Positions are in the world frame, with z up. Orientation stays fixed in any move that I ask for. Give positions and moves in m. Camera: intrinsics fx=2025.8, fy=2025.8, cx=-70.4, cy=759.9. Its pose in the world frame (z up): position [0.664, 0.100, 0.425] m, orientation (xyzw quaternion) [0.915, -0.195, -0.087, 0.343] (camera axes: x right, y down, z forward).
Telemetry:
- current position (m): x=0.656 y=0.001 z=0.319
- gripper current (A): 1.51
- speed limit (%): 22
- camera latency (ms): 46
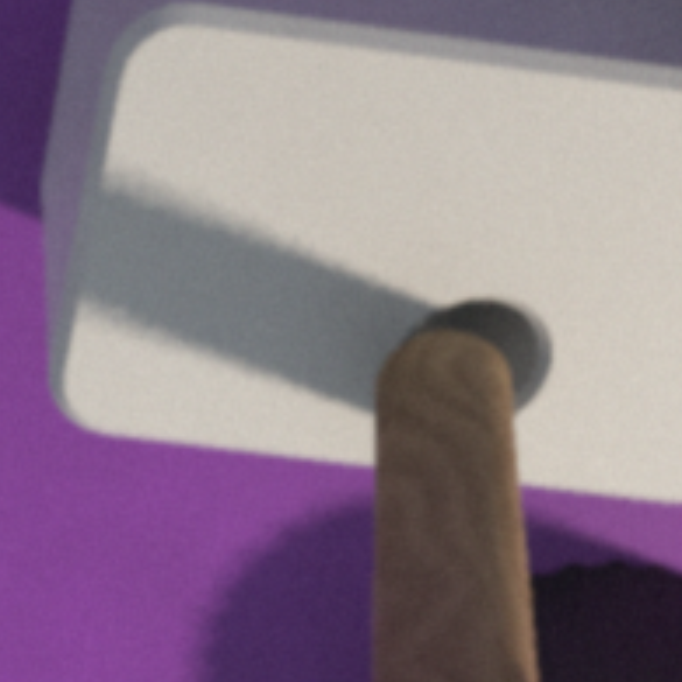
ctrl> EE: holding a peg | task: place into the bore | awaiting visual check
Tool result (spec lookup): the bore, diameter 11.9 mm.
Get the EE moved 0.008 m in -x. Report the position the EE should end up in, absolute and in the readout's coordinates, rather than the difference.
x=0.648 y=0.001 z=0.319
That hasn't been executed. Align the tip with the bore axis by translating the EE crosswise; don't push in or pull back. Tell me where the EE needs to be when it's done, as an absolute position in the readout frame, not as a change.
x=0.659 y=0.001 z=0.319
